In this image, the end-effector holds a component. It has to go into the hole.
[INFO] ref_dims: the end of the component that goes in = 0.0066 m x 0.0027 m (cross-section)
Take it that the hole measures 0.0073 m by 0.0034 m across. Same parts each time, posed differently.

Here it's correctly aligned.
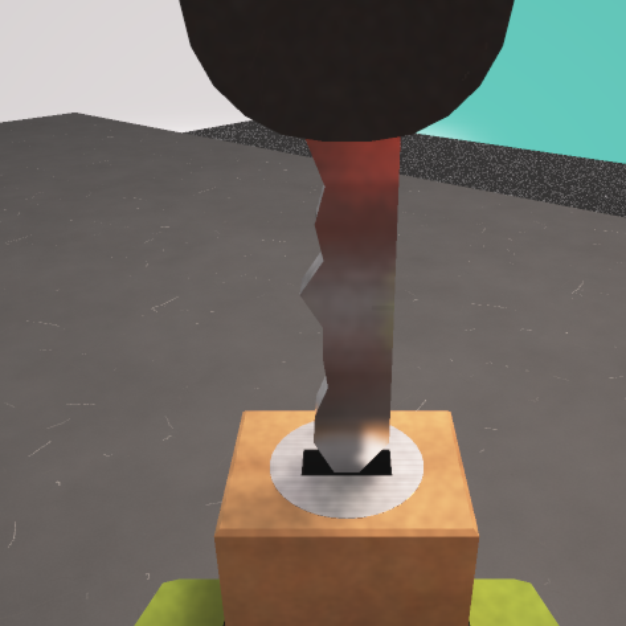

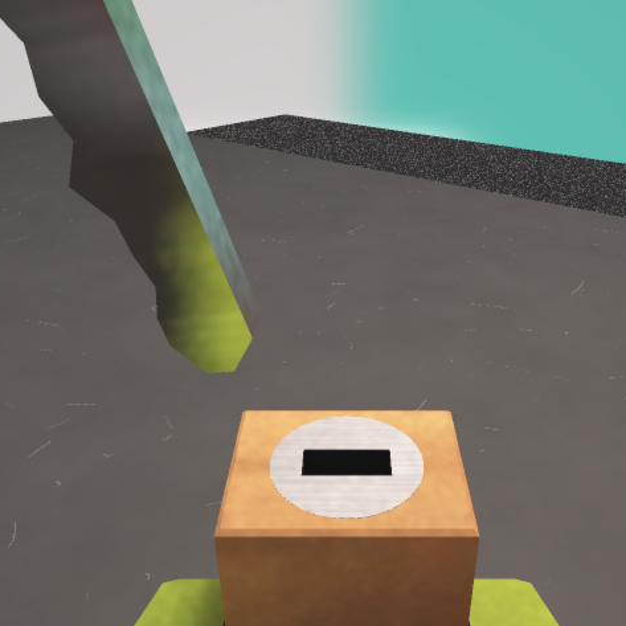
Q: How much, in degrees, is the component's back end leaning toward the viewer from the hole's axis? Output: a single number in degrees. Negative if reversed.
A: 13.7

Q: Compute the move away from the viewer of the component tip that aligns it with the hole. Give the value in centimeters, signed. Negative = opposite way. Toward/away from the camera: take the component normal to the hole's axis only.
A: 0.1
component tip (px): (225, 357)
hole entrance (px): (346, 462)
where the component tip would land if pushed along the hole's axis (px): (237, 481)
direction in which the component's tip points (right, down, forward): [0.21, 0.72, 0.66]

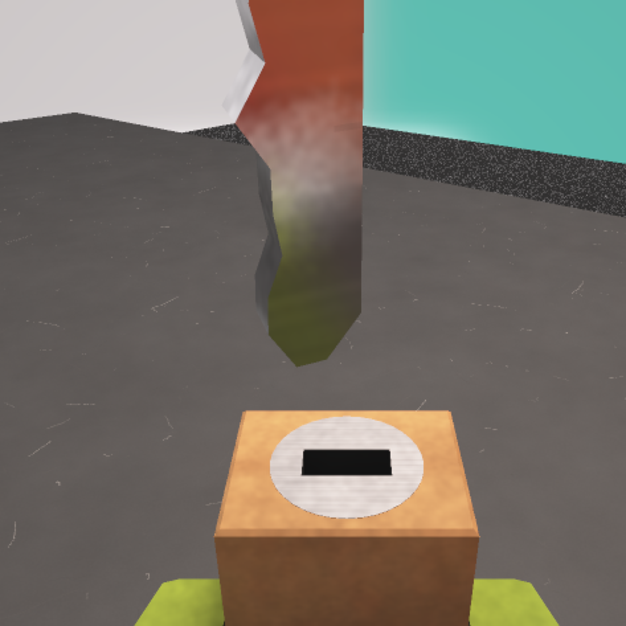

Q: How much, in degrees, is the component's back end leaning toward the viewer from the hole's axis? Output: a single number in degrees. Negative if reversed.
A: 8.2

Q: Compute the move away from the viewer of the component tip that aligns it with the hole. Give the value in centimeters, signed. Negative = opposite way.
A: 0.6
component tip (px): (304, 350)
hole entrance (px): (346, 462)
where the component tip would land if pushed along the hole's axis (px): (310, 516)
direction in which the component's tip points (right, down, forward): [0.01, 0.81, 0.59]

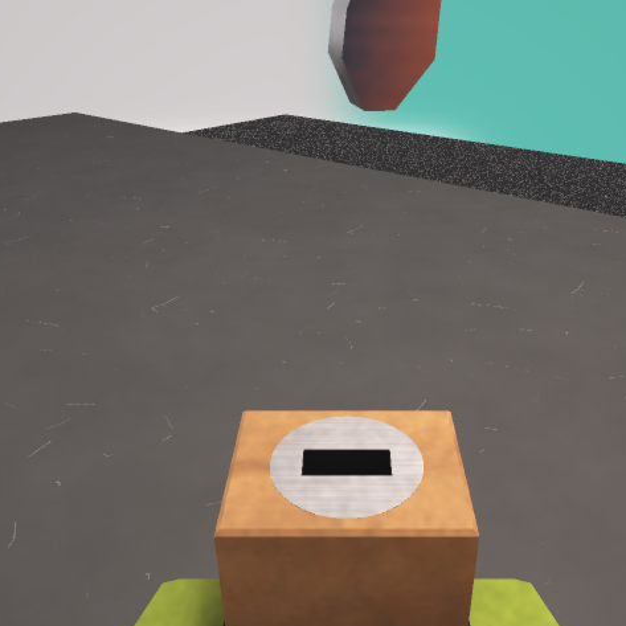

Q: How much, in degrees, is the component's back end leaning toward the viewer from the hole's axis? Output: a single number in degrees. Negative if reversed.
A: -0.2

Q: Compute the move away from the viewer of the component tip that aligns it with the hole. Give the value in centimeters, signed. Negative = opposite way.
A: 0.0
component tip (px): (371, 106)
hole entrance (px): (346, 462)
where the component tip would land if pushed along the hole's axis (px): (365, 462)
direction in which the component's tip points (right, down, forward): [-0.05, 0.88, 0.46]

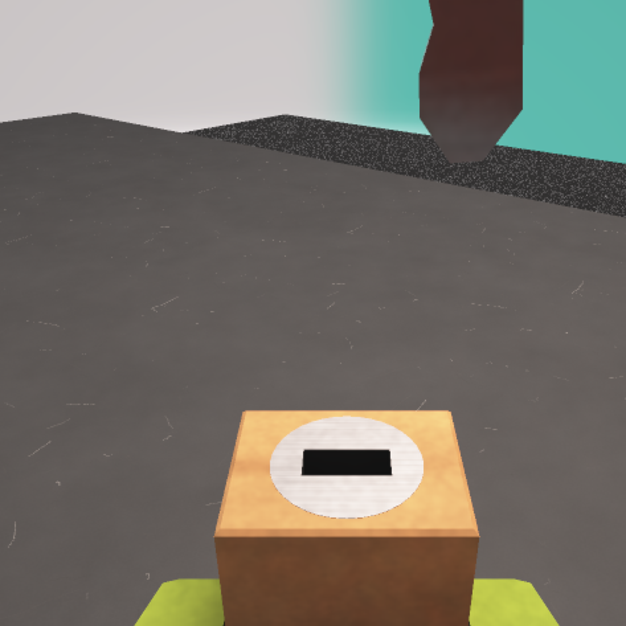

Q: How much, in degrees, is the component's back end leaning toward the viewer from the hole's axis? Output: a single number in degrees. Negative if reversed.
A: 9.8

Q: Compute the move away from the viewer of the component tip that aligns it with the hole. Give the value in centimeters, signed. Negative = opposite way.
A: 0.0
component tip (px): (466, 152)
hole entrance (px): (346, 462)
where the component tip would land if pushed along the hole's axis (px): (440, 471)
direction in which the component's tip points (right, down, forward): [0.15, 0.79, 0.59]

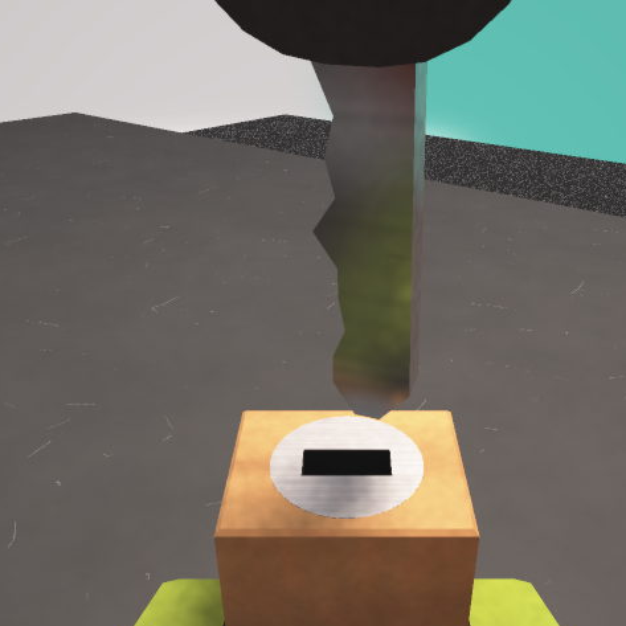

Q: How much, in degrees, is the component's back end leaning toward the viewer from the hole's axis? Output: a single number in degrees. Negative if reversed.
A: 9.0

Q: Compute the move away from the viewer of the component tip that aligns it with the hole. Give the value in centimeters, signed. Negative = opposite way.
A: 0.0
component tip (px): (371, 405)
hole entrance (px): (346, 462)
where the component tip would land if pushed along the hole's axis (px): (370, 461)
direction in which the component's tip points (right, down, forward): [0.04, 0.80, 0.60]

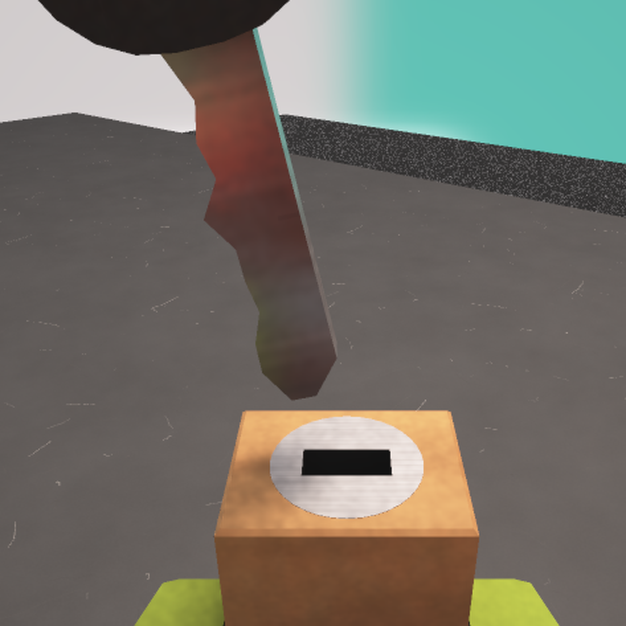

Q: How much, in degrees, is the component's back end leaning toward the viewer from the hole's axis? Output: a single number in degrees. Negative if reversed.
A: -1.0

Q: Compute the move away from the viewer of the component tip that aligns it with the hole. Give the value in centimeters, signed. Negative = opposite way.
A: -0.2
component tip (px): (304, 388)
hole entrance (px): (346, 462)
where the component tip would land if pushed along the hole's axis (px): (306, 446)
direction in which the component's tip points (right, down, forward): [0.21, 0.87, 0.45]
